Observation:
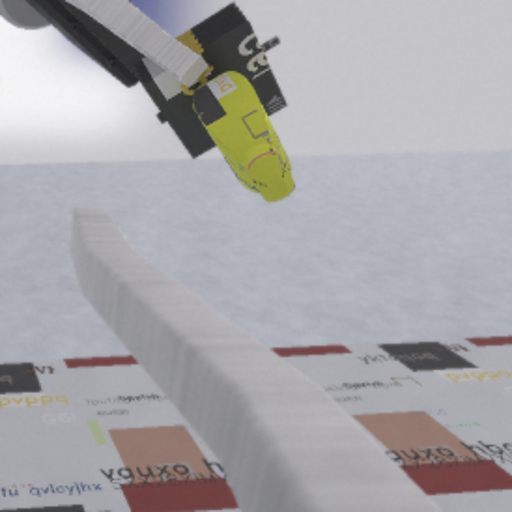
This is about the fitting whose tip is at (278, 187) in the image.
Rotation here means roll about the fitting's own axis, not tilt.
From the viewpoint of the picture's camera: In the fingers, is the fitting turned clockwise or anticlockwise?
clockwise

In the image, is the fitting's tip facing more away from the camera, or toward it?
toward

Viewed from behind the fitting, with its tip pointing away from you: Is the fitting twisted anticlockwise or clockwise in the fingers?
anticlockwise

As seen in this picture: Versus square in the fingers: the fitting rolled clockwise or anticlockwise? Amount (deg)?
7° clockwise

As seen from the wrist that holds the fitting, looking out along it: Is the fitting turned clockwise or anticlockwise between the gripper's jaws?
anticlockwise
